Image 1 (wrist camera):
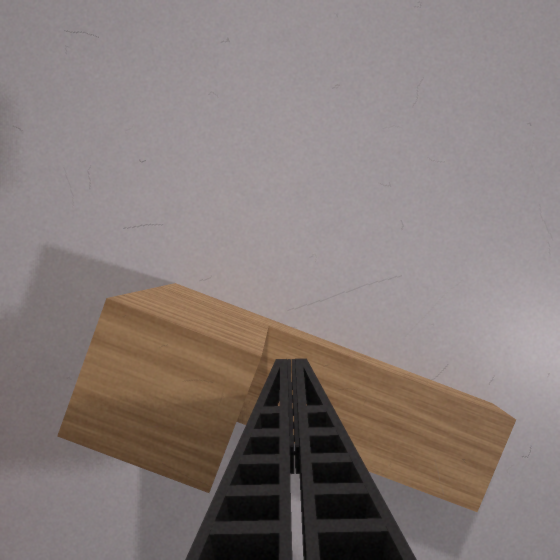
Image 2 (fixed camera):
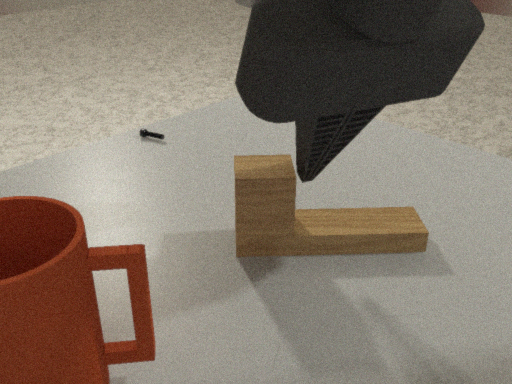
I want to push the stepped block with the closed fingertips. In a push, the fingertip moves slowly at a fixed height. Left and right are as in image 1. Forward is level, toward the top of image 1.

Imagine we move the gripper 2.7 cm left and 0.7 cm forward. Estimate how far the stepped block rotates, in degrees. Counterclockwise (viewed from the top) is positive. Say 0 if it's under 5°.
9

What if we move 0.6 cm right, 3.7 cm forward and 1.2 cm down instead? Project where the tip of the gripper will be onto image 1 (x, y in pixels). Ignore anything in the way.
[307, 252]
